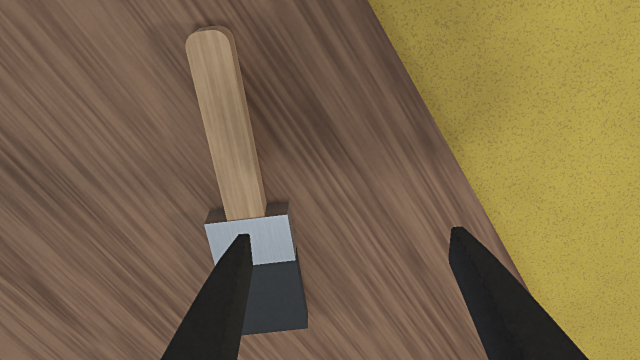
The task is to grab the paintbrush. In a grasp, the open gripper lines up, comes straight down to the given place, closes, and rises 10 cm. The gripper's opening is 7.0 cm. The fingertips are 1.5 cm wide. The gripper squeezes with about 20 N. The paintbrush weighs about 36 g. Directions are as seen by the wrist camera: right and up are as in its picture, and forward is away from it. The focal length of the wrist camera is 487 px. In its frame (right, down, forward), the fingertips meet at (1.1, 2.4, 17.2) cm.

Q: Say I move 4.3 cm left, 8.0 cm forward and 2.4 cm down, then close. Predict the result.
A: It's held firmly, and lifts cleanly.
